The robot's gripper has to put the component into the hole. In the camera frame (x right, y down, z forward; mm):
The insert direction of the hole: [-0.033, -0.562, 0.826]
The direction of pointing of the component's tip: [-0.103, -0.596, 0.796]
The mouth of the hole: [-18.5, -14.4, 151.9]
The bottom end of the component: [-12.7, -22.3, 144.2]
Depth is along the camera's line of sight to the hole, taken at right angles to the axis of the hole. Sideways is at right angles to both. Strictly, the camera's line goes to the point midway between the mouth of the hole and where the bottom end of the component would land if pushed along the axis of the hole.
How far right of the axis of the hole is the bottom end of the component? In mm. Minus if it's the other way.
3.9
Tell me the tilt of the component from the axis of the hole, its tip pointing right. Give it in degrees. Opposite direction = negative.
-4.4
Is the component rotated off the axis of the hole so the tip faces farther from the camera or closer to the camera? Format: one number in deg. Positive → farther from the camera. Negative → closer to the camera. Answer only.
-1.9
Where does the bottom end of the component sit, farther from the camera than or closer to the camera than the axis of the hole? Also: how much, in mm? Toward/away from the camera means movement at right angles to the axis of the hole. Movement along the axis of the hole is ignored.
Closer, 11.6 mm
